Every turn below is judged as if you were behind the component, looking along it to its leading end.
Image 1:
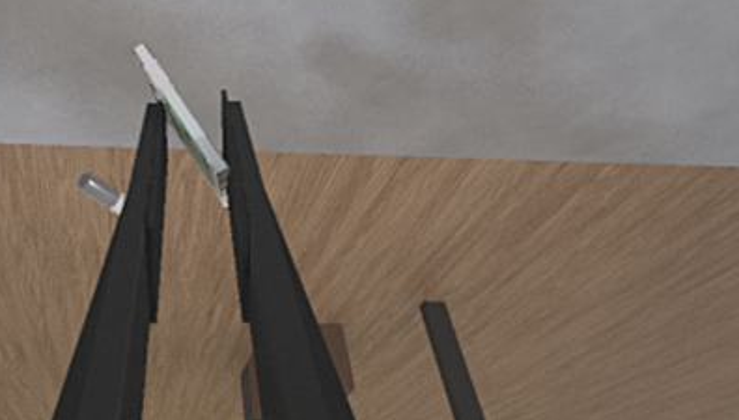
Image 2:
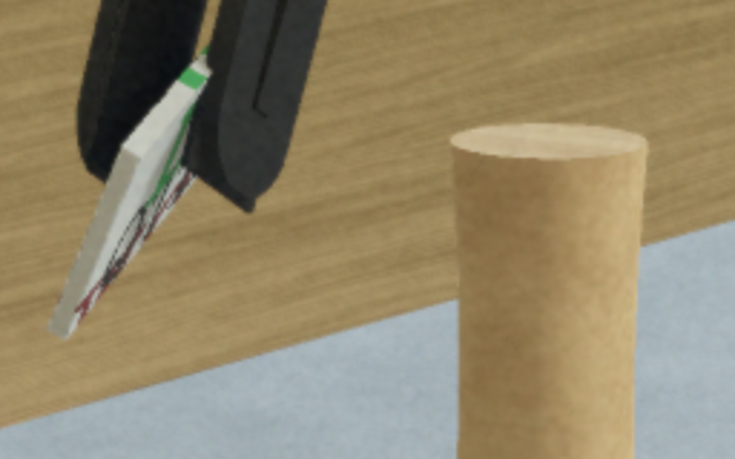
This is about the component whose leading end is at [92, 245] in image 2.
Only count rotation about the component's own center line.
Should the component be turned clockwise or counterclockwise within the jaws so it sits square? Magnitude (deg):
Clockwise, 32°
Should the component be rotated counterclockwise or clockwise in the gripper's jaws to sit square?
Clockwise
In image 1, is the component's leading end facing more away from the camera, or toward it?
Away
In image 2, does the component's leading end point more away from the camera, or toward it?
Toward
